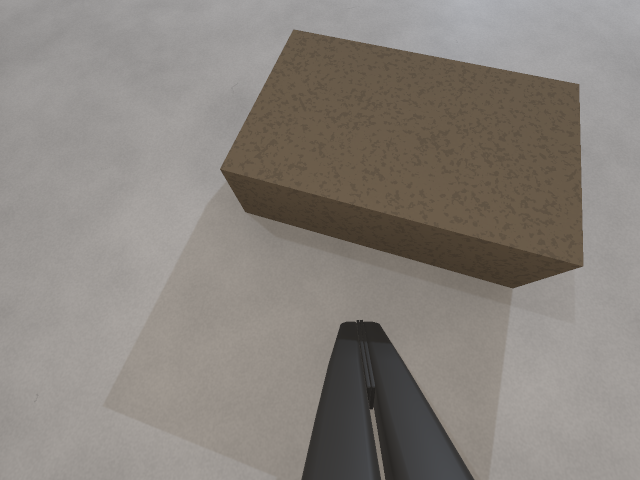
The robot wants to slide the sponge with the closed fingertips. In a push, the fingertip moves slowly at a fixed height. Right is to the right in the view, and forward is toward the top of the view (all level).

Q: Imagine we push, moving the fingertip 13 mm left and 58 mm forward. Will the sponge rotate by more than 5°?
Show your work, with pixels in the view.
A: The push goes from [359, 329] to [316, 164].
In the view, it goes mostly up.
The center of mass is at [398, 153]. Projected to the push's height, it's at [393, 166].
The push's line passes left of the center of mass.
Pushing up, left of the center of mass, turns it clockwise.
Answer: Yes
